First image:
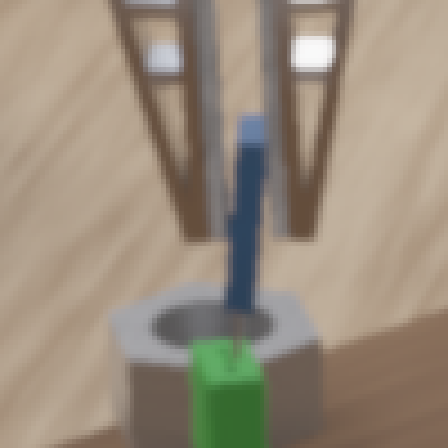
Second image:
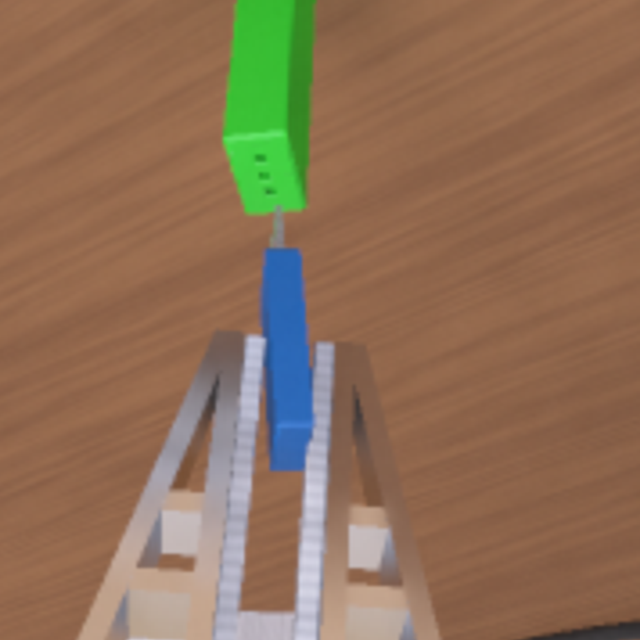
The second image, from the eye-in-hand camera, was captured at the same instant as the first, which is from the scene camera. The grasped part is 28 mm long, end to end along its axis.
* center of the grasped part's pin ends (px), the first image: (237, 349)
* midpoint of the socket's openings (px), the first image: (227, 360)
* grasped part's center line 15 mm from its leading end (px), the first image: (246, 230)
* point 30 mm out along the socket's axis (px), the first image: (218, 116)
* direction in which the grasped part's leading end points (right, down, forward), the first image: [-0.05, 0.94, 0.33]
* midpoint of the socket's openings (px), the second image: (265, 176)
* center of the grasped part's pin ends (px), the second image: (276, 223)
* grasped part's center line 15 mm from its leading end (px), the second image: (284, 340)
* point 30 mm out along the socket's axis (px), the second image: (248, 415)
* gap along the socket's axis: 3 mm
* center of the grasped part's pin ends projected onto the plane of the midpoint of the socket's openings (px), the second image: (277, 202)
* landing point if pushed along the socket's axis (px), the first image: (238, 374)

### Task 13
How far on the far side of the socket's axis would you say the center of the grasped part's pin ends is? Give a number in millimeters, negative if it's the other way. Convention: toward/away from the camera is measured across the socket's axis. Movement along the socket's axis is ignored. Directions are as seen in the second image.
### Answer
+4

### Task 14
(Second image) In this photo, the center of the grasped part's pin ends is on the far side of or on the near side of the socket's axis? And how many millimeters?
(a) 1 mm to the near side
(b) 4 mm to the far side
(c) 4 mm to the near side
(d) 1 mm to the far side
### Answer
b

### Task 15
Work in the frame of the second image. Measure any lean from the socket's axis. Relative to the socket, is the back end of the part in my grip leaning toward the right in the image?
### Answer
Yes

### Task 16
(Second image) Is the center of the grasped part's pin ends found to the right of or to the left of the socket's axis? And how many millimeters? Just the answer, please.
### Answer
right, 1 mm

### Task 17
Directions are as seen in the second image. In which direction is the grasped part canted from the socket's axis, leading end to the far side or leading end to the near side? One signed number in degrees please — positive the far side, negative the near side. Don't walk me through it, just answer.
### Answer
-2.2

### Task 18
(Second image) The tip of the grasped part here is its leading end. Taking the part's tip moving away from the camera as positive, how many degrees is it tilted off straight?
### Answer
-2.2°

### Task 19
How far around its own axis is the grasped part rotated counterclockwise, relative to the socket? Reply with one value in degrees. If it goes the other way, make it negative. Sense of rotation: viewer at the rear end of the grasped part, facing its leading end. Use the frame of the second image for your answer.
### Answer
-15.1

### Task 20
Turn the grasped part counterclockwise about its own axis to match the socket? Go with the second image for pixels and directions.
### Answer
yes

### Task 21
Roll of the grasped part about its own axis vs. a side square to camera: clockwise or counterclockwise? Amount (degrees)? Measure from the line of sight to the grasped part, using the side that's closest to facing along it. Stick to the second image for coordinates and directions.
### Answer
clockwise, 6.3°

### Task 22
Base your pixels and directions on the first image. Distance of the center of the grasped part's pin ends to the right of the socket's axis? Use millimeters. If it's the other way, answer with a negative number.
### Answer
+1

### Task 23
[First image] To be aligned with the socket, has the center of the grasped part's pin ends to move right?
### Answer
no

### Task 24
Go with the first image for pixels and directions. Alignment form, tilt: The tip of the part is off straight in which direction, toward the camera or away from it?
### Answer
The tip is off straight by 2.5° away from the camera.
